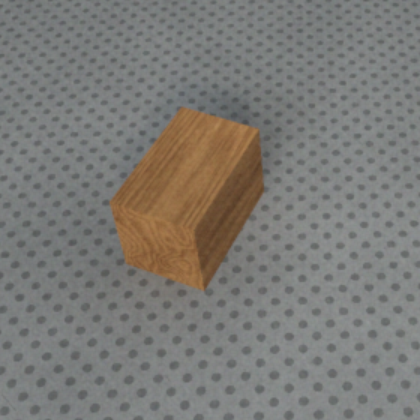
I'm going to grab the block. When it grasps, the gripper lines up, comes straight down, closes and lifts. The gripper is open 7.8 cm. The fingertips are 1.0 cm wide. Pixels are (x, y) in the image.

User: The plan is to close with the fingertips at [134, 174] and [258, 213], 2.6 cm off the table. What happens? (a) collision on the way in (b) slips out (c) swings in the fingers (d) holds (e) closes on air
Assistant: d
